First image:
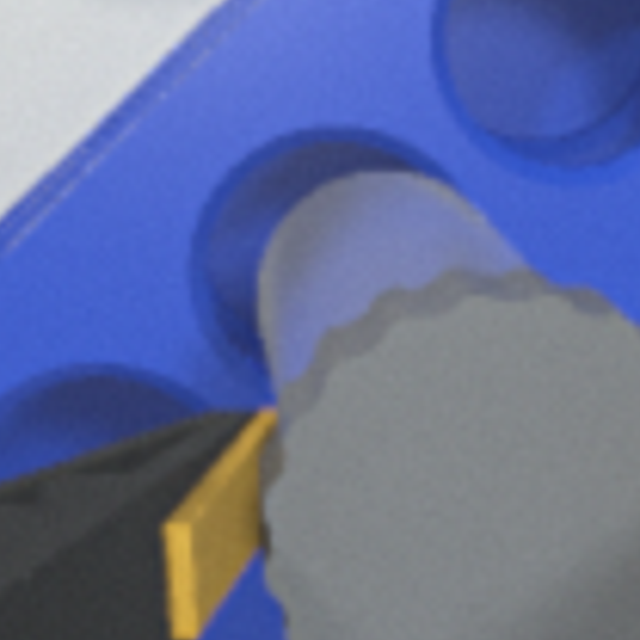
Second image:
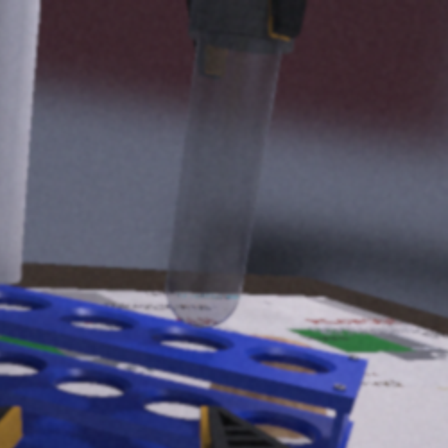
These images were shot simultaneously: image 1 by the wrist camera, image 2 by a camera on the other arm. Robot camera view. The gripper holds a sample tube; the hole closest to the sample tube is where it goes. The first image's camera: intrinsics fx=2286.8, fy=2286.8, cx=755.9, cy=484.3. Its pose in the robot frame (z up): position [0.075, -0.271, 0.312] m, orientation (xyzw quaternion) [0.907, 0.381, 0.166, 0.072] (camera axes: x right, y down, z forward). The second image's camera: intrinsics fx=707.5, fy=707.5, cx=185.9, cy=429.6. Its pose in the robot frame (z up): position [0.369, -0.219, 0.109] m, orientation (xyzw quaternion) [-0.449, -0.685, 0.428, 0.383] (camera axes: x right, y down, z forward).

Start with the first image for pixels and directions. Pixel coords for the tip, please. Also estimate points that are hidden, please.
(375,276)
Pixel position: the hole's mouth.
(340,273)
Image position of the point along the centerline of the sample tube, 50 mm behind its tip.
(425,371)
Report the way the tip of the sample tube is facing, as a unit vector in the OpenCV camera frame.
[-0.25, -0.26, 0.93]
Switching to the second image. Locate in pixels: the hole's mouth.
(189,338)
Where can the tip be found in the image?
(197,326)
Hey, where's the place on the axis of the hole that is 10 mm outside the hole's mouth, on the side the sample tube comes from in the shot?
(193,311)
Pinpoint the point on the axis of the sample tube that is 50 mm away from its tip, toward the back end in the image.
(219,181)
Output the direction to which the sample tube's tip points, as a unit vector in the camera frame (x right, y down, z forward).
[-0.14, 0.93, 0.34]
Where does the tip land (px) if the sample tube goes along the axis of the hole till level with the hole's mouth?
(195,340)
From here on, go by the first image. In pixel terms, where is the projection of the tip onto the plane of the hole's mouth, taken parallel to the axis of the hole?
(371,268)
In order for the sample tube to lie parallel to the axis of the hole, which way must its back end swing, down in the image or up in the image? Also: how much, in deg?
0°
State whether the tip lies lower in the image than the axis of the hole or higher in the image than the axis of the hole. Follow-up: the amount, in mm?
higher, 0.4 mm
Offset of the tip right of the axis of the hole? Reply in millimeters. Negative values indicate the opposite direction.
3.5
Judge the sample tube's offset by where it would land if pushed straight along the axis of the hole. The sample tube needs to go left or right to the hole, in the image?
Left
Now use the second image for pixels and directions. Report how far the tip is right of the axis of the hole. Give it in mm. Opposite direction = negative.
2.2
